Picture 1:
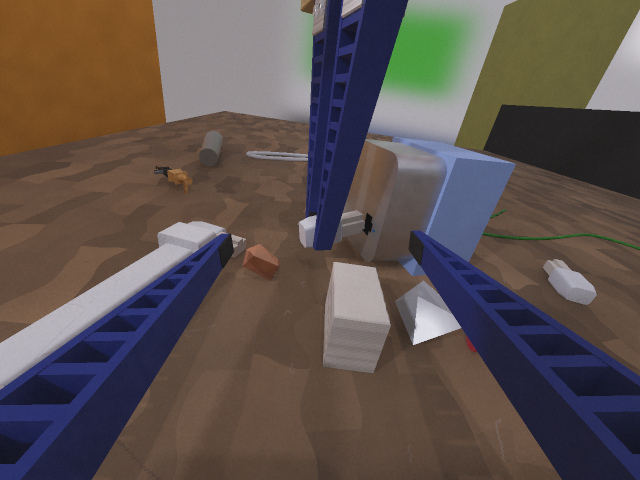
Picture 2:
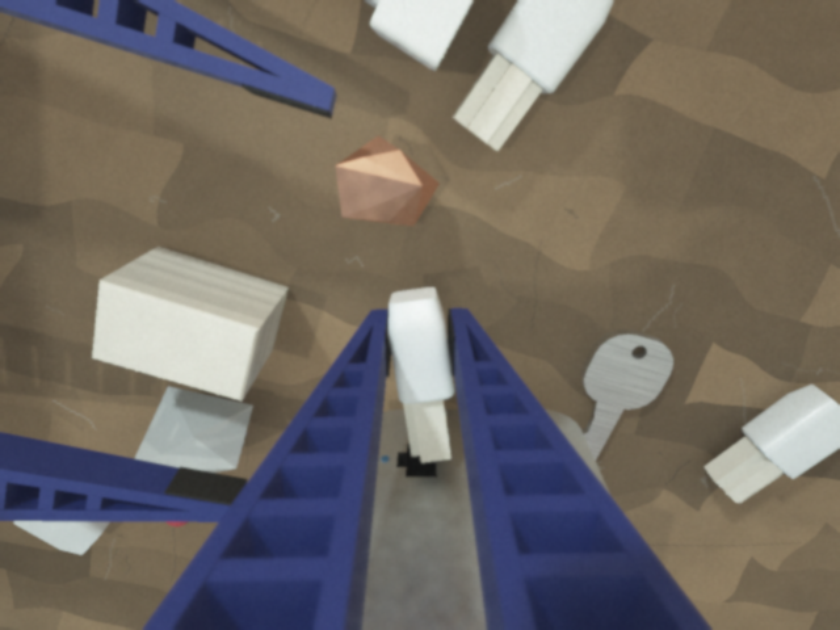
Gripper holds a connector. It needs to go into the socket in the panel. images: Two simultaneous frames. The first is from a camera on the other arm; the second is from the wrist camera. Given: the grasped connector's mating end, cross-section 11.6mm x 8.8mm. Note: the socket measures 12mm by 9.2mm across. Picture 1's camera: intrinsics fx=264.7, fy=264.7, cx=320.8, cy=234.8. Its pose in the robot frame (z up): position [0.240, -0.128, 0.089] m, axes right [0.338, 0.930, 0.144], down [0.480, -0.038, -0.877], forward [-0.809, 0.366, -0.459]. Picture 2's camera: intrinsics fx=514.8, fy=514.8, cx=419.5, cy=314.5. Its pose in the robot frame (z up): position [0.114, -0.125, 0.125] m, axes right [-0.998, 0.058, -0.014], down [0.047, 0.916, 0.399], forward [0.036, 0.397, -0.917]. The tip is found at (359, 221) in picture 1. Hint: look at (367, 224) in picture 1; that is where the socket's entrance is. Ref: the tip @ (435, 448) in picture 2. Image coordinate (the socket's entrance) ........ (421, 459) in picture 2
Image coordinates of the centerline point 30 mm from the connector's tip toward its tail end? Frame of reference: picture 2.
(417, 324)
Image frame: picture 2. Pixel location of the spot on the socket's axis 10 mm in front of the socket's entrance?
(420, 424)
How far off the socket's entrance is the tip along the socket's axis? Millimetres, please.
3.3 mm
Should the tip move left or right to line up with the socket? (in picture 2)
left
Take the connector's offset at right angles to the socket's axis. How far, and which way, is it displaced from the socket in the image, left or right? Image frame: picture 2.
3.3 mm right
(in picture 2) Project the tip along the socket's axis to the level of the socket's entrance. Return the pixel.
(435, 460)
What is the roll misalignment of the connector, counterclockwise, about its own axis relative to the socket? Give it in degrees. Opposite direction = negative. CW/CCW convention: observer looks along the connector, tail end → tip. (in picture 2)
1
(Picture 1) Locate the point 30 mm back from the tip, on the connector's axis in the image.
(313, 232)
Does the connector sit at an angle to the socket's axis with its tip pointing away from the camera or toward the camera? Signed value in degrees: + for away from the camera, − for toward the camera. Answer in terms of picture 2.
-9
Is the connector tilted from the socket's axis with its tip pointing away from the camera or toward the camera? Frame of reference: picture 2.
toward
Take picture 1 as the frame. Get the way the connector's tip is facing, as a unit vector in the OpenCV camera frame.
[0.91, -0.22, 0.35]
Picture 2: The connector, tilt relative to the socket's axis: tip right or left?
right
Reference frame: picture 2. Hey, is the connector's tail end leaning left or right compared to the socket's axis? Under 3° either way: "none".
left
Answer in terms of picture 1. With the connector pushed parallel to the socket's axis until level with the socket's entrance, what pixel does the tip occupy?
(364, 221)
